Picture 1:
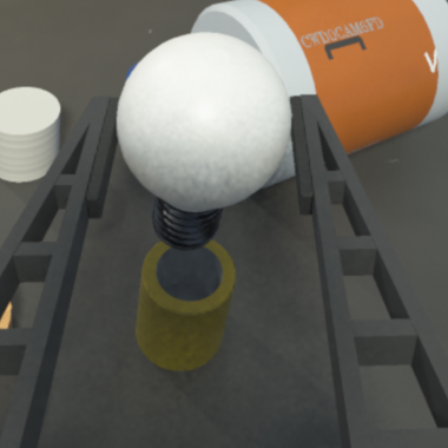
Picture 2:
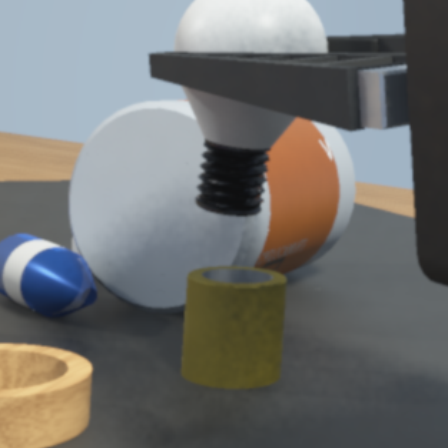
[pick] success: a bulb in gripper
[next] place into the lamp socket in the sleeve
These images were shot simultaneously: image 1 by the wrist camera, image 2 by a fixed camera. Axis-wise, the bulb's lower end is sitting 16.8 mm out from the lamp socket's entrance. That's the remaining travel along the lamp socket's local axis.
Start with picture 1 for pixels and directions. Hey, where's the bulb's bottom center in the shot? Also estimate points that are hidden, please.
[185, 221]
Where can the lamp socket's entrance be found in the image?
[189, 271]
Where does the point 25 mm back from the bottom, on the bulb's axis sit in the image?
[197, 158]
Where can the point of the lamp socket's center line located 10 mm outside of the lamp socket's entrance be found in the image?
[193, 245]
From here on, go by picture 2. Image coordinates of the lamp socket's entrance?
[237, 275]
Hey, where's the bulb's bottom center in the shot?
[228, 207]
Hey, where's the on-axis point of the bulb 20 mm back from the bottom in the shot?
[240, 128]
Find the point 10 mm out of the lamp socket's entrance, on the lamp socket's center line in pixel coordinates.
[240, 235]
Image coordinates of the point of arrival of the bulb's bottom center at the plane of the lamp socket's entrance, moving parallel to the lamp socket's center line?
[223, 275]
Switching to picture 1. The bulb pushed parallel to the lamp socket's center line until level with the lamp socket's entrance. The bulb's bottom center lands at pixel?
[178, 265]
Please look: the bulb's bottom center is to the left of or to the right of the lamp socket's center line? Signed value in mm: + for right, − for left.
-3.0
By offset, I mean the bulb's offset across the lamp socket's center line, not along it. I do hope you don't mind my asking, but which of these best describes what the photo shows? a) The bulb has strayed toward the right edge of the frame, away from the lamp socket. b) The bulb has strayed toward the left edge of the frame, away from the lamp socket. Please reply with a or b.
b
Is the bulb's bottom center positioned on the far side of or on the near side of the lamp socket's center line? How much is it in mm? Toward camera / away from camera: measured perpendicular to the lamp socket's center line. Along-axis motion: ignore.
1.4 mm to the far side
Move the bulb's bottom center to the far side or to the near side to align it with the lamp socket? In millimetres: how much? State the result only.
1.4 mm to the near side
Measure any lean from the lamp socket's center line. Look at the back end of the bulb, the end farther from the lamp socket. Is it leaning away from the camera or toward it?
Toward it
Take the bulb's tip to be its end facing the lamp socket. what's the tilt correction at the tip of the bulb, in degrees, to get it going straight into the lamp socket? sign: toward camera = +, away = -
+8°
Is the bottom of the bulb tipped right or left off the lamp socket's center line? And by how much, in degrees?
1° left
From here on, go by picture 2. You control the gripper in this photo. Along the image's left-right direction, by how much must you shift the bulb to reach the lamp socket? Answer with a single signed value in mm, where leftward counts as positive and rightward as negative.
-3.3 mm
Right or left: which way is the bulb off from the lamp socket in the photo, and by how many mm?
Left, 3.3 mm
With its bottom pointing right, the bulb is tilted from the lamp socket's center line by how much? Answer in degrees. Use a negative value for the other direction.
-5
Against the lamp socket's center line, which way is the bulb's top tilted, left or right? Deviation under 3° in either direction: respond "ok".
right
